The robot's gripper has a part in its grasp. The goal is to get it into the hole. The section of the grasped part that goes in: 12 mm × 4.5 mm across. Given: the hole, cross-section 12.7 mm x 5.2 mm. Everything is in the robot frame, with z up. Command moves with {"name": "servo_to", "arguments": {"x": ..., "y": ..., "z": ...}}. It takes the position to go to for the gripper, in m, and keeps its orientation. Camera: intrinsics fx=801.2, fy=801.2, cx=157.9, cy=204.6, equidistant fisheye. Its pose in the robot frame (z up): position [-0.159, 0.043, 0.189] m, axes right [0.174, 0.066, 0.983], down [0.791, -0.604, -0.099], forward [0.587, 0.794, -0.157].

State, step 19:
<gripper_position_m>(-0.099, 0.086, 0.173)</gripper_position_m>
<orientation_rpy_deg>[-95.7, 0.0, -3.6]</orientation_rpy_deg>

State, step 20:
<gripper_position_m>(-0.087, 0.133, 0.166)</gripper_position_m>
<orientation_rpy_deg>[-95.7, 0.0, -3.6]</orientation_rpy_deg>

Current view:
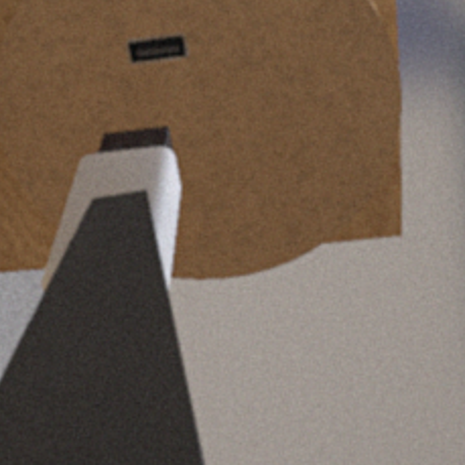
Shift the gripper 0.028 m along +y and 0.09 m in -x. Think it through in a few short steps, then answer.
Now at (-0.087, 0.133, 0.166)
Move by (-0.090, 0.028, 0.000)
x: -0.087 - 0.090 = -0.177
y: 0.133 + 0.028 = 0.161
z: 0.166 + 0.000 = 0.166
Final answer: {"name": "servo_to", "arguments": {"x": -0.177, "y": 0.161, "z": 0.166}}
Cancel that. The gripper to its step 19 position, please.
{"name": "servo_to", "arguments": {"x": -0.099, "y": 0.086, "z": 0.173}}
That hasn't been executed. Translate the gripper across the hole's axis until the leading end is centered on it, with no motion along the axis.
{"name": "servo_to", "arguments": {"x": -0.087, "y": 0.133, "z": 0.166}}
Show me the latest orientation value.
[-95.7, 0.0, -3.6]
